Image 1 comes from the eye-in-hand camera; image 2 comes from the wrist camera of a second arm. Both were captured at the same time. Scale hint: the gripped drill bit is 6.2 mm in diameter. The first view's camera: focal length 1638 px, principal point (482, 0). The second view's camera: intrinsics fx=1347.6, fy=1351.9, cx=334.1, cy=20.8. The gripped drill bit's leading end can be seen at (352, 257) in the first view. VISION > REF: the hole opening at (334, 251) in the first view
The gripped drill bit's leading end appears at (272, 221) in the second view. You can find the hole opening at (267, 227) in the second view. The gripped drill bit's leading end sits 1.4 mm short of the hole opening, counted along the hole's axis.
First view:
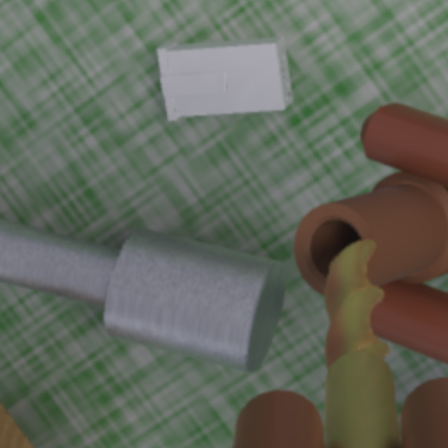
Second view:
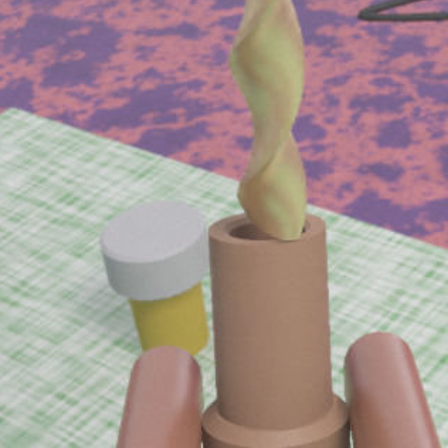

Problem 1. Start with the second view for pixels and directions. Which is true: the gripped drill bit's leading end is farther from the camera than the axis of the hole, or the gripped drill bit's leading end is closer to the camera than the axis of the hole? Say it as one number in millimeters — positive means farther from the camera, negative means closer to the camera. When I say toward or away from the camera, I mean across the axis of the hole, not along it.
-3

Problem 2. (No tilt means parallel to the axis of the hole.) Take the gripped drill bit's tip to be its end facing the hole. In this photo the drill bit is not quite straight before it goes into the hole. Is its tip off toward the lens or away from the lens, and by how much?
Away from the lens, 32.2°

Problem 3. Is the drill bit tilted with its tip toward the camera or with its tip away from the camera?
It's tilted 32.2° with its tip away from the camera.
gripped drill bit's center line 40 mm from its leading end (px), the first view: (360, 403)
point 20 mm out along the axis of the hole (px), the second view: (257, 9)
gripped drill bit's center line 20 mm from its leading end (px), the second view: (266, 53)
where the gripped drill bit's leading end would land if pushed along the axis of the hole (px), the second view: (273, 236)
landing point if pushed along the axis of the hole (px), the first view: (358, 255)

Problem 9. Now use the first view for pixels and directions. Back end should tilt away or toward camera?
away

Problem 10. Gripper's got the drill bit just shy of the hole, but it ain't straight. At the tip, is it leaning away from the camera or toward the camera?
Away

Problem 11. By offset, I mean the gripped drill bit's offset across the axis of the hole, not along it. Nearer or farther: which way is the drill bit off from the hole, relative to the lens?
Nearer

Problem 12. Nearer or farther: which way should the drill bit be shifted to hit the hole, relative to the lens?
Farther
